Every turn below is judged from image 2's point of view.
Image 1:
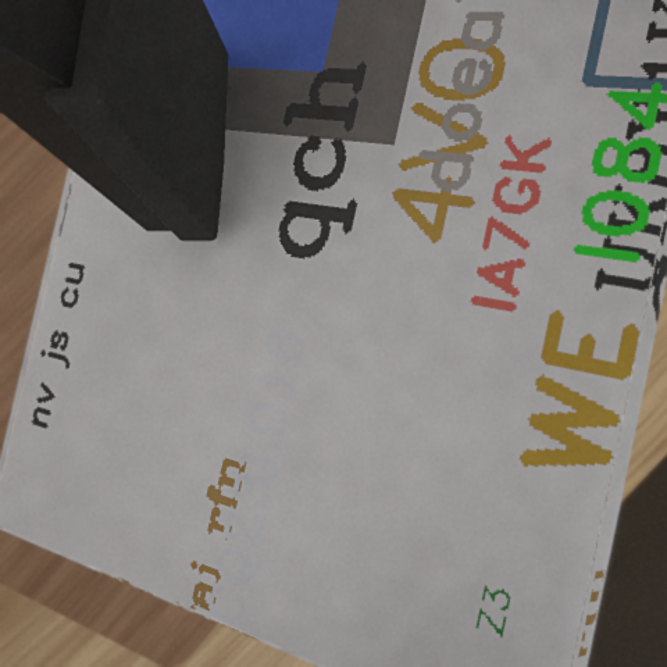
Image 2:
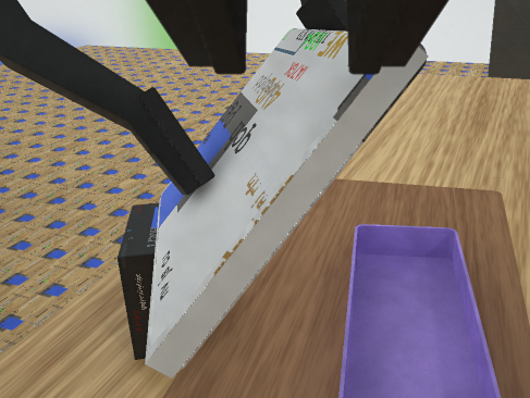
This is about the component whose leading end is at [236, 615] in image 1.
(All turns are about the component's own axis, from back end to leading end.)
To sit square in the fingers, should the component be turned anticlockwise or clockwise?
Clockwise

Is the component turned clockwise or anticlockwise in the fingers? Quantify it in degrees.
Anticlockwise, 21 degrees
